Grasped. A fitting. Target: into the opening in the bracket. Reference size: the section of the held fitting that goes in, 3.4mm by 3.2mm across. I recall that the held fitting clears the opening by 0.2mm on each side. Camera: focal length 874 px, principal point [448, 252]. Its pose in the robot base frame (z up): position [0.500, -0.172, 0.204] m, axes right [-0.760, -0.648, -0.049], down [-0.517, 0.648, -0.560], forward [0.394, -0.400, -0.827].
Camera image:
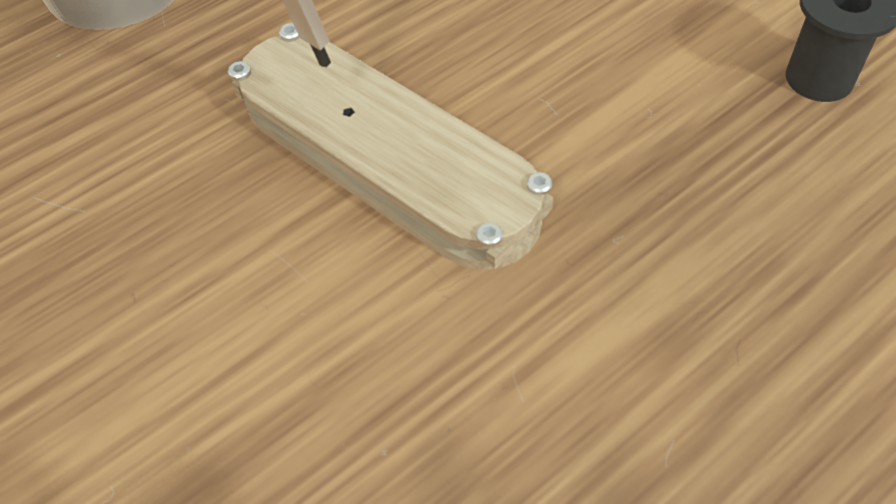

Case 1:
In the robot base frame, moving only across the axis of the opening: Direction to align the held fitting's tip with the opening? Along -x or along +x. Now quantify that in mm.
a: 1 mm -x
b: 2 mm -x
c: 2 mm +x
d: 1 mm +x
b
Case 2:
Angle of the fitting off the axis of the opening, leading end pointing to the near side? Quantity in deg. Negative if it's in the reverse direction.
-4
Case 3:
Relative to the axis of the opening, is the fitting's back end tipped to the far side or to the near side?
Near side
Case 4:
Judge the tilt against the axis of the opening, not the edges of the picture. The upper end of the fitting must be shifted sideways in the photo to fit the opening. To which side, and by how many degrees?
Right, 8°
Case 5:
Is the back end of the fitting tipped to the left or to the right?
left
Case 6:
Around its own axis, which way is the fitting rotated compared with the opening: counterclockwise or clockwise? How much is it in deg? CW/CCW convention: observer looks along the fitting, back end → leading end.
Unclear from this view: probably between 6° clockwise and 23° counterclockwise. A closer look or another angle would help.
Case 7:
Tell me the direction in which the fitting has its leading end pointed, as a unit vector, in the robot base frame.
[-0.03, -0.16, -0.99]
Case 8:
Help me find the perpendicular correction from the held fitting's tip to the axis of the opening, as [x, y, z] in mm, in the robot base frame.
[-1.9, -2.9, 0.0]
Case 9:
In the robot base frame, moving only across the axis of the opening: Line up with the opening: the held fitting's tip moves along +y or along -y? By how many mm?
3 mm -y
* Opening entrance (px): [348, 112]
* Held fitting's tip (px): [325, 64]
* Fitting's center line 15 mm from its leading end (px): [308, 26]
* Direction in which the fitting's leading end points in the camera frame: [0.17, 0.47, 0.87]
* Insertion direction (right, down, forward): [0.05, 0.56, 0.83]
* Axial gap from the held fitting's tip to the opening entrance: 20 mm
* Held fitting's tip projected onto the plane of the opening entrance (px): [337, 114]
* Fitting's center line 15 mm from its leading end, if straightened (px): [316, 21]
